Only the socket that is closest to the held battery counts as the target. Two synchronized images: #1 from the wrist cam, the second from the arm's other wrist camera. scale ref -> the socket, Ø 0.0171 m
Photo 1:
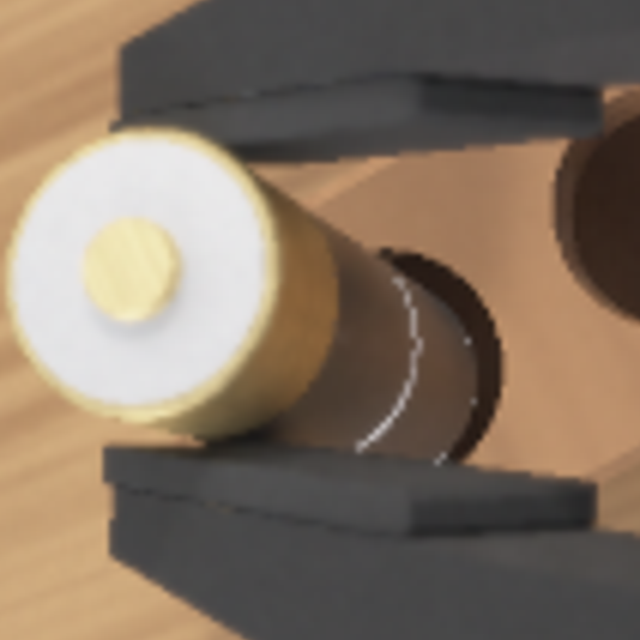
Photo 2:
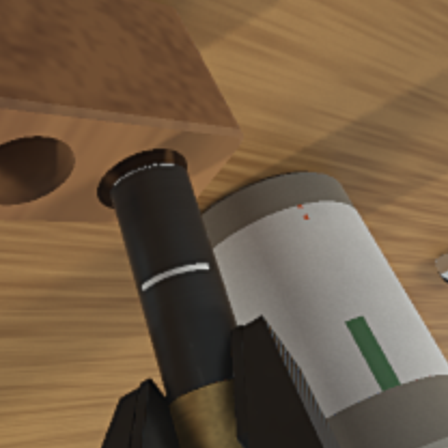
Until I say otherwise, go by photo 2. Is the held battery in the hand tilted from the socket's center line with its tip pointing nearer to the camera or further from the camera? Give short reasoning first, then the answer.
If it were straight, the held battery would be seen about 57° from end-on
It's seen about 64° from end-on
Its back end leans 64 - 57 = 7° further from the camera, so its tip points nearer to the camera
Answer: nearer

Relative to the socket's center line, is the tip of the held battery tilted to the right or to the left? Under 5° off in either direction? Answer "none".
right

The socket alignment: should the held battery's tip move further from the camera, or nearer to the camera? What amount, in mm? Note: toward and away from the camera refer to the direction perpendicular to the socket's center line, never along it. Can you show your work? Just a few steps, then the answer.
Tip at (149,183), socket at (142,180)
Gap along the axis ≈ 1.1 mm
Pushed straight in, it lands at (146,178)
Its miss has a component of 0.2 px nearer to the camera
Scale that way ≈ 3.06 px/mm
Offset = 0.2 / 3.06 = 0.1 mm
Answer: further, 0.1 mm

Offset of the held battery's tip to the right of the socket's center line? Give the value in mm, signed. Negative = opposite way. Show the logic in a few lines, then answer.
Tip at (149,183), socket at (142,180)
Gap along the axis ≈ 1.1 mm
Pushed straight in, it lands at (146,178)
Its miss has a component of 4.8 px to the right
Scale that way ≈ 5.62 px/mm
Offset = 4.8 / 5.62 = 0.9 mm
Answer: 0.9

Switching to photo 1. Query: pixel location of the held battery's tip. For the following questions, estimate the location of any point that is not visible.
(379,382)

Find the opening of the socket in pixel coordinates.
(384,369)

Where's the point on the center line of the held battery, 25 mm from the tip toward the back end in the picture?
(280,337)

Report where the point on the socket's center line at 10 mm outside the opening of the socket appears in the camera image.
(359,373)

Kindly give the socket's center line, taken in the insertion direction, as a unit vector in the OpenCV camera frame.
[0.42, 0.04, 0.91]

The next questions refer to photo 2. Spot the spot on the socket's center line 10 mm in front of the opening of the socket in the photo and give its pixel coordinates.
(162,225)

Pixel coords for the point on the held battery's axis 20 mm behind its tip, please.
(180,285)

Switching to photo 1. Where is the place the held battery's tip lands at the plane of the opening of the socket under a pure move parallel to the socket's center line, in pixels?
(382,381)

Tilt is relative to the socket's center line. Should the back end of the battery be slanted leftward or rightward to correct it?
It should be slanted rightward.

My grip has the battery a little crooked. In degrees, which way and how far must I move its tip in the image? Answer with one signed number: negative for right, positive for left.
4°
